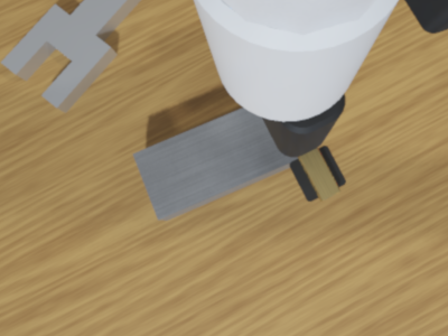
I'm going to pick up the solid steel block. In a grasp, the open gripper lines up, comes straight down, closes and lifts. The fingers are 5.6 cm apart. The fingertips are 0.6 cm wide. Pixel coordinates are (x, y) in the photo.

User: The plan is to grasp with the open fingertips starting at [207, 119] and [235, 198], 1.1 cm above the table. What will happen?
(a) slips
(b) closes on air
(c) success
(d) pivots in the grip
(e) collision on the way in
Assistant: c
